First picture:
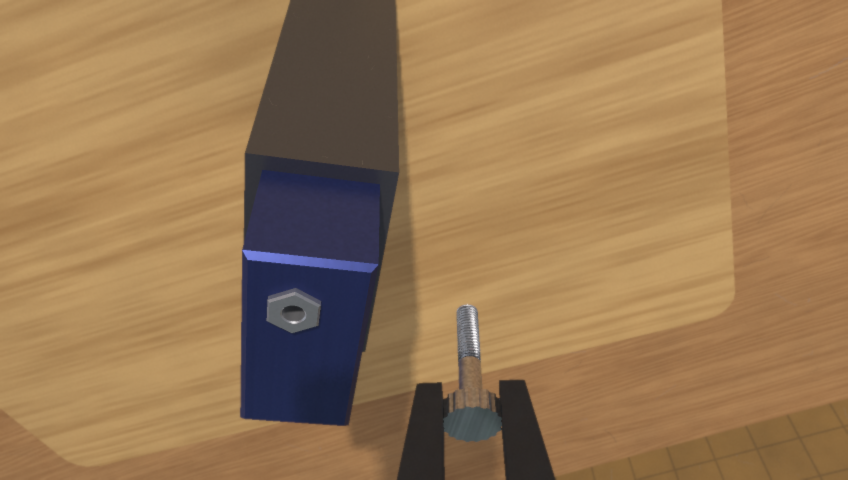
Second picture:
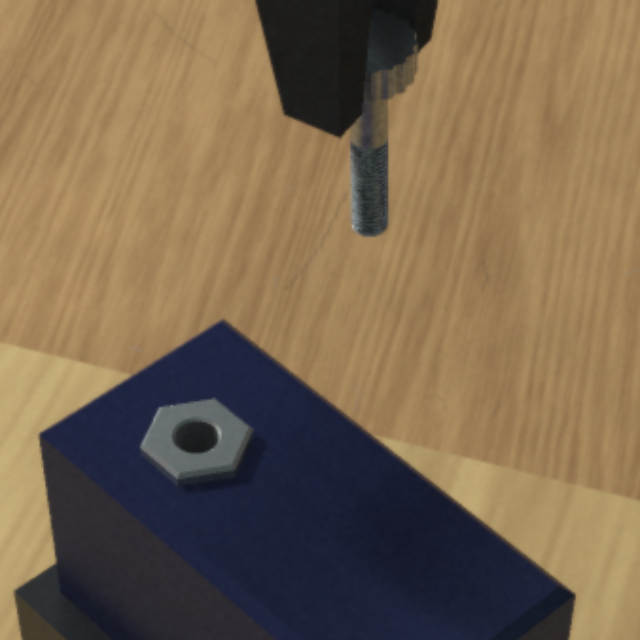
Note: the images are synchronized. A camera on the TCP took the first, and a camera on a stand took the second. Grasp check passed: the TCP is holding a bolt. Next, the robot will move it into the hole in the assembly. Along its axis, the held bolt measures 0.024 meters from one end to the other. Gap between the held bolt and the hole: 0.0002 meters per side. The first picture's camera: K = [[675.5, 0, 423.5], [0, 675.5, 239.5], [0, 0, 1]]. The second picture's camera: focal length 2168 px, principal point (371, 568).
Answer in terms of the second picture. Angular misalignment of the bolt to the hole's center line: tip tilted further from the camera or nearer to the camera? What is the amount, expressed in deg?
further, 3°
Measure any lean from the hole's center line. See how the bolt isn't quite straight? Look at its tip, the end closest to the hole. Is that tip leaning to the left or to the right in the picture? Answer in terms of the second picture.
Right
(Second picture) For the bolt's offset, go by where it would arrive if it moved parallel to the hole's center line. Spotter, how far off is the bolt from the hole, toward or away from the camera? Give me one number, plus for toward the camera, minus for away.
-27.4 mm
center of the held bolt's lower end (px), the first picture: (467, 311)
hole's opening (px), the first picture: (293, 314)
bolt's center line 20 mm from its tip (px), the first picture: (471, 401)
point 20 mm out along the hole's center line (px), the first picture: (280, 402)
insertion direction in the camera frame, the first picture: [-0.04, -0.64, 0.76]
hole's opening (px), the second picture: (196, 435)
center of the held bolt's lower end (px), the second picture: (369, 224)
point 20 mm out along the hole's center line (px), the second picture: (188, 285)
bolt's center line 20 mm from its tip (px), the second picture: (368, 76)
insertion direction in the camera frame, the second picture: [-0.02, 0.64, 0.77]
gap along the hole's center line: 3.0 mm
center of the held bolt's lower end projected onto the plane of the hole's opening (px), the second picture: (369, 246)
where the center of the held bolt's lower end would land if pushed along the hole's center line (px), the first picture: (465, 299)
